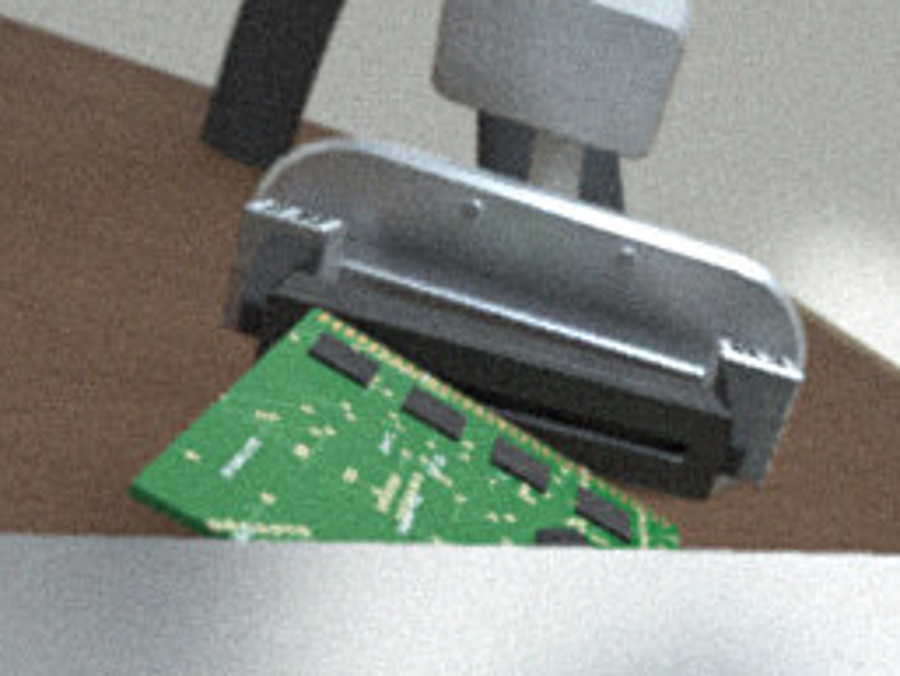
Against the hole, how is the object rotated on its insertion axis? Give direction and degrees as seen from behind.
Clockwise 15.9°
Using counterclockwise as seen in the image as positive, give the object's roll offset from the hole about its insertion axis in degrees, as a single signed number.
-15.9
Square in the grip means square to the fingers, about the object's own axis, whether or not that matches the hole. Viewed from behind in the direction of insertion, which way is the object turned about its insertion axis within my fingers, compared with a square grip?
Clockwise
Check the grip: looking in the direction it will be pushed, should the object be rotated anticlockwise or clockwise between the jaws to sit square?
It should be rotated anticlockwise between the jaws.
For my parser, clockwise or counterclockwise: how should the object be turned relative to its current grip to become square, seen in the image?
counterclockwise
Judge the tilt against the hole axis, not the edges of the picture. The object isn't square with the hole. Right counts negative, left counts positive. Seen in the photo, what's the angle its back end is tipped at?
6.3°
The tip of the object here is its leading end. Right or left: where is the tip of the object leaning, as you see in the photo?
right
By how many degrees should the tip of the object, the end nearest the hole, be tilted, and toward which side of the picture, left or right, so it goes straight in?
6.3° to the left
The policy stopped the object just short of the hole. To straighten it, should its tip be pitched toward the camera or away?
Its tip should be pitched away from the camera.
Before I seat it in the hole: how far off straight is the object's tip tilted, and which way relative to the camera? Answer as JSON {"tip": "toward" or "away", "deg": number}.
{"tip": "toward", "deg": 2.2}
